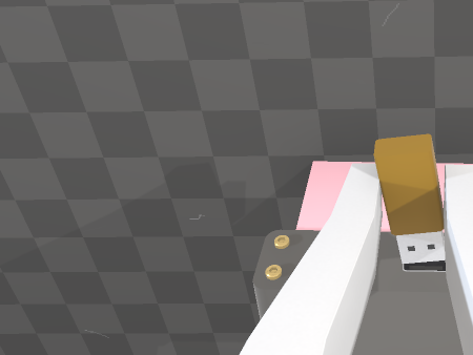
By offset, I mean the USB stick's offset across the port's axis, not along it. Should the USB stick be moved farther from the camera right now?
Yes
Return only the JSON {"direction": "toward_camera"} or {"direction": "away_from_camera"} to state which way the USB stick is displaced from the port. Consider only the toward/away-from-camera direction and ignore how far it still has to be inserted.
{"direction": "toward_camera"}
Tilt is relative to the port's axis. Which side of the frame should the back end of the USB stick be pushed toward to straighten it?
Right
